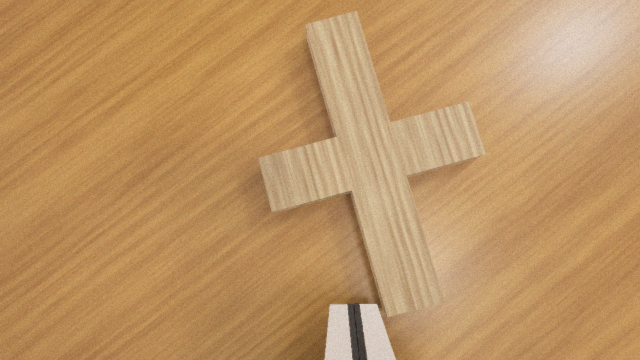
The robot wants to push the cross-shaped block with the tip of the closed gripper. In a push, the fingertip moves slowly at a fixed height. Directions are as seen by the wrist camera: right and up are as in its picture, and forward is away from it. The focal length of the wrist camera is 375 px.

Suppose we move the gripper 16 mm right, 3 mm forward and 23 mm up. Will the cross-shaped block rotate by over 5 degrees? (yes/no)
yes

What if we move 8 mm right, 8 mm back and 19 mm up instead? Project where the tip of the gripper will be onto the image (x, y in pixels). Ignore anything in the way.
[377, 267]

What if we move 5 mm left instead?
[339, 313]
